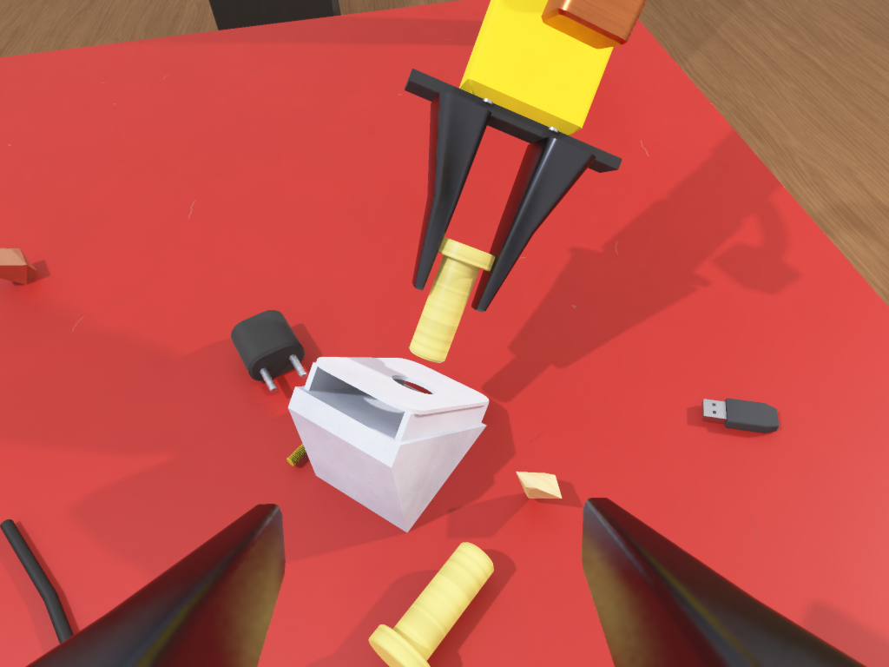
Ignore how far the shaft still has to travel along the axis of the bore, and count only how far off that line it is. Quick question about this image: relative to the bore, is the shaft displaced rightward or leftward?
It's displaced rightward.
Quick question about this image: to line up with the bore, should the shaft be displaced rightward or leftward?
It should be displaced leftward.
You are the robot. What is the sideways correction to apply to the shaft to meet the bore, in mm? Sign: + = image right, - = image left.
-0.8 mm
